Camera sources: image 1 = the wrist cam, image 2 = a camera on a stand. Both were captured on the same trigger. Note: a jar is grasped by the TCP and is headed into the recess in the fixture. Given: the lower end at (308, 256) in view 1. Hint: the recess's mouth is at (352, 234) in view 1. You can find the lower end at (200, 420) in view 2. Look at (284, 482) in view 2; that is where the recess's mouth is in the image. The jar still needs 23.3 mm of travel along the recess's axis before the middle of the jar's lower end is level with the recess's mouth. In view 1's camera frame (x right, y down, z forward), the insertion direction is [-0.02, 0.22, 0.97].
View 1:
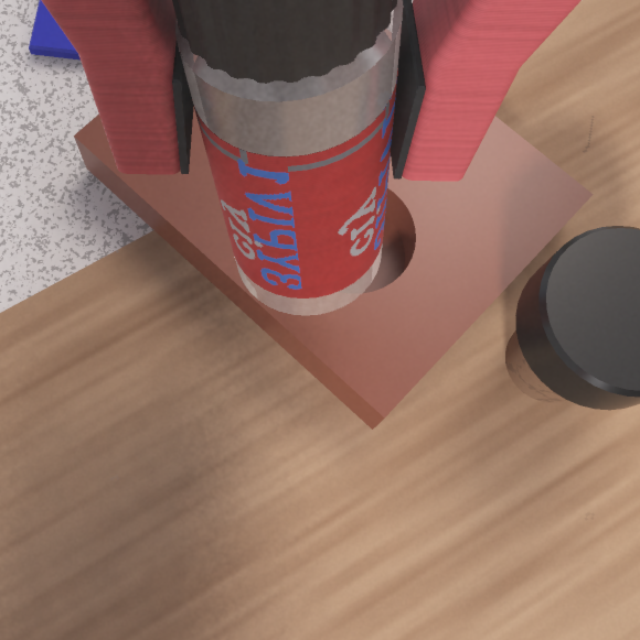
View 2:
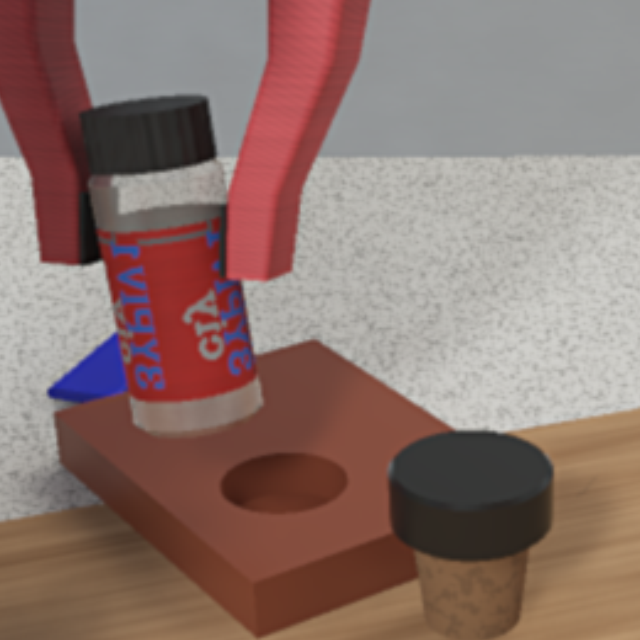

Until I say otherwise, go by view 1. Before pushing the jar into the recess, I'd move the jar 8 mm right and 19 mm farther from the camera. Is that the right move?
Not yet. Swing the jar's back end 10.0° right and 5.8° closer to the camera, pivoting on its lower end. Then make that move, and guide it straight in.
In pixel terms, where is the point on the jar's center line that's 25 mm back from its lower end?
(301, 171)
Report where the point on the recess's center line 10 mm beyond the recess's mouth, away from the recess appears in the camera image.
(359, 213)
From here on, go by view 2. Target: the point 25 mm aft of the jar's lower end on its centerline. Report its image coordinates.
(180, 309)
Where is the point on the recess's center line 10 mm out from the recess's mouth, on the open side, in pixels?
(281, 444)
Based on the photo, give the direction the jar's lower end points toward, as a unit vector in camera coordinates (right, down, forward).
[0.09, 0.93, 0.35]
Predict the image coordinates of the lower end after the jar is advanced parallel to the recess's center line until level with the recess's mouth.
(209, 512)
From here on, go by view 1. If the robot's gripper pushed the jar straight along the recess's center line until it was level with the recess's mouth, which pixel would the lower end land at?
(298, 300)
